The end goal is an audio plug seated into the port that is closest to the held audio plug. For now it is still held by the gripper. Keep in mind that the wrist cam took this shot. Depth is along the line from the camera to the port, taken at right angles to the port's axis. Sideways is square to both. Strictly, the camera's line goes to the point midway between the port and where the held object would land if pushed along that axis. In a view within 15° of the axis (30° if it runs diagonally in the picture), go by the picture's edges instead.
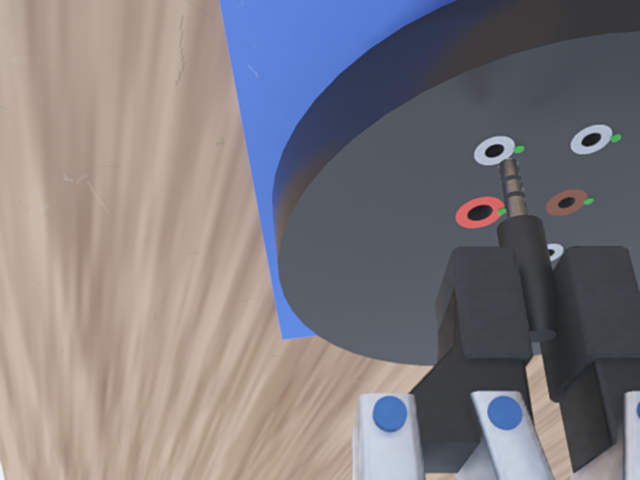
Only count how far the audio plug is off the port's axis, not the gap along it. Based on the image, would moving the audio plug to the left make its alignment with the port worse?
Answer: No
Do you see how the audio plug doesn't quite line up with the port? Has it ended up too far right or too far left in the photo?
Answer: It's ended up too far right.
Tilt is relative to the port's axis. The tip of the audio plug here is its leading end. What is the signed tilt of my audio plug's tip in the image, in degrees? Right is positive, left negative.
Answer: 8°
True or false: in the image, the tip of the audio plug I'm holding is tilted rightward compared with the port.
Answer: True
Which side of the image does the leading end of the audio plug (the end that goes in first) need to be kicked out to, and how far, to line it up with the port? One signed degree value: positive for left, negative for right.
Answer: 8°
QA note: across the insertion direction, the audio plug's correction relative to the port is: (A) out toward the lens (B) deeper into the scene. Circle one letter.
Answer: B
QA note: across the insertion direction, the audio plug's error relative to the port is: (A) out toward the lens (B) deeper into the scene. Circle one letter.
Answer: A
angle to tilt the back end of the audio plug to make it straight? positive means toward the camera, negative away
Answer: +2°
